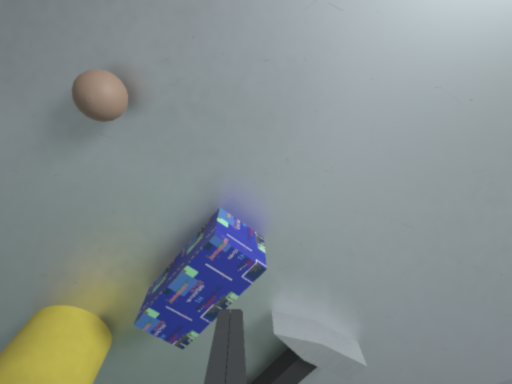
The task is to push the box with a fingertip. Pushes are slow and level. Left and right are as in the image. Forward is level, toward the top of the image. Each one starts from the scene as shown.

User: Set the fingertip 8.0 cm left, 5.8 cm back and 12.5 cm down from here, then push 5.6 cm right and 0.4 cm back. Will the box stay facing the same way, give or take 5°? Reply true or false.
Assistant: false

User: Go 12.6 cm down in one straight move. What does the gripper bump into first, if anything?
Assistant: Nothing

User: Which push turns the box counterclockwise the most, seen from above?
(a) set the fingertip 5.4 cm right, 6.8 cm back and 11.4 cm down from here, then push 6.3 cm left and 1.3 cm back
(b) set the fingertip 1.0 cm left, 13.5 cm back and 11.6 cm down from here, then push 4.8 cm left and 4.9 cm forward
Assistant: (a)

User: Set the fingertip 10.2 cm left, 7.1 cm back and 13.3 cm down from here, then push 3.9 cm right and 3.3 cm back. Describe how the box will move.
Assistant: It slides, and turns counterclockwise by about 20° (seen from above).

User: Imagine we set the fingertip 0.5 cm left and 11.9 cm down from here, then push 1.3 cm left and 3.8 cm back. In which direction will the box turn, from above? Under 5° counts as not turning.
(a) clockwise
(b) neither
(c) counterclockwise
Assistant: b
